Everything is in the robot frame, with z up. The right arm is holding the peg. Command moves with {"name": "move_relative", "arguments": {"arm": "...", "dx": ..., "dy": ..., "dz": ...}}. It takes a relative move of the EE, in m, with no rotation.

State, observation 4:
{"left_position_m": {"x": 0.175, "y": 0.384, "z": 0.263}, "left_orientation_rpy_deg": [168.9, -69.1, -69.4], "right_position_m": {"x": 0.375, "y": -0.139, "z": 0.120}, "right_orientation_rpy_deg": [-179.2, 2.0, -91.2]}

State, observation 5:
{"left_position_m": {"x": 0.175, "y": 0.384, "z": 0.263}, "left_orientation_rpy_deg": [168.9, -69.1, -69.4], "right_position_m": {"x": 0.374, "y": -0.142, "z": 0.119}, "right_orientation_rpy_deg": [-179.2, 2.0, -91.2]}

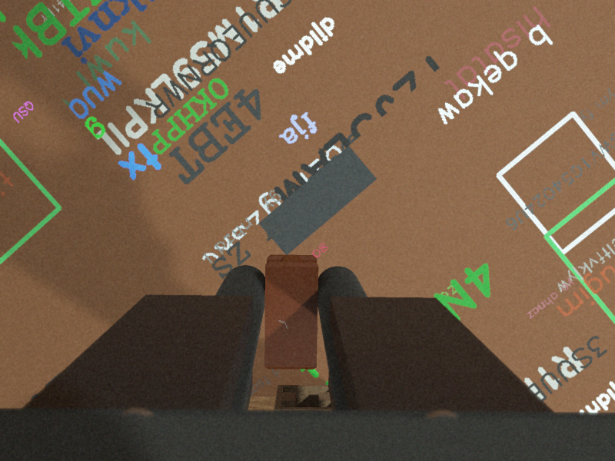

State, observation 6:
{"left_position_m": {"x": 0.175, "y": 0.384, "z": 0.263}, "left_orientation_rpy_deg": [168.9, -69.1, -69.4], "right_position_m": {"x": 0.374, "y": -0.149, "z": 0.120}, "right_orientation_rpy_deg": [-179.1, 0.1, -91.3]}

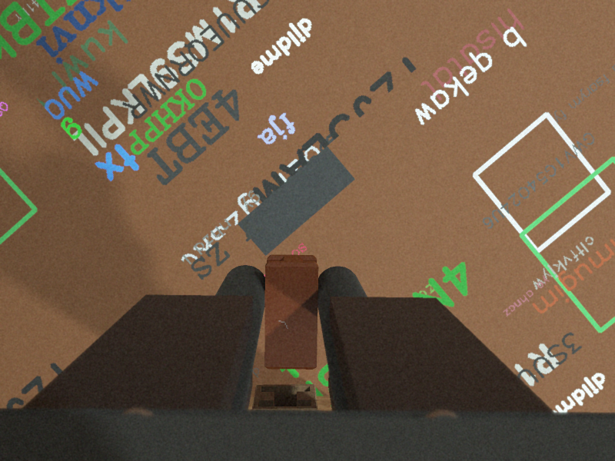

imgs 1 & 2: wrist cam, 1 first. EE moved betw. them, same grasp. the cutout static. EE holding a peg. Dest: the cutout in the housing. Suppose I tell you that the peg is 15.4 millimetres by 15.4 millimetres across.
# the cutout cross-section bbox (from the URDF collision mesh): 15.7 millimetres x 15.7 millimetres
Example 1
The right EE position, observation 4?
{"x": 0.375, "y": -0.139, "z": 0.120}
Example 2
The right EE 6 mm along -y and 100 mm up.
{"name": "move_relative", "arguments": {"arm": "right", "dx": 0.000, "dy": -0.006, "dz": 0.100}}
